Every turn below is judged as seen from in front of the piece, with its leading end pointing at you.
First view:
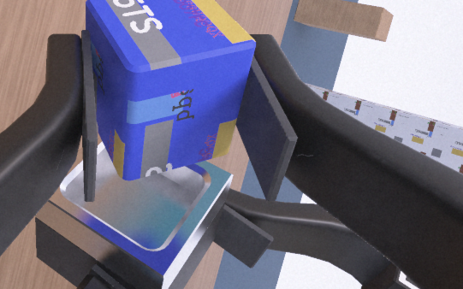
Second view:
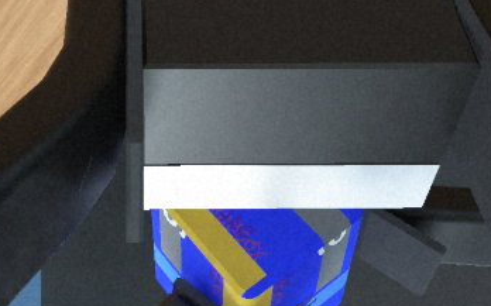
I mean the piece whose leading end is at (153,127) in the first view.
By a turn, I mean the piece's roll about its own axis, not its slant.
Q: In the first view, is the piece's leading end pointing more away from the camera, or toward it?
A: away
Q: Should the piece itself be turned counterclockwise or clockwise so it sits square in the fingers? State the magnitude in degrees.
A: counterclockwise, 17°
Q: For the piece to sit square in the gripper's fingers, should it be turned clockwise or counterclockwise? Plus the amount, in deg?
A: counterclockwise, 17°
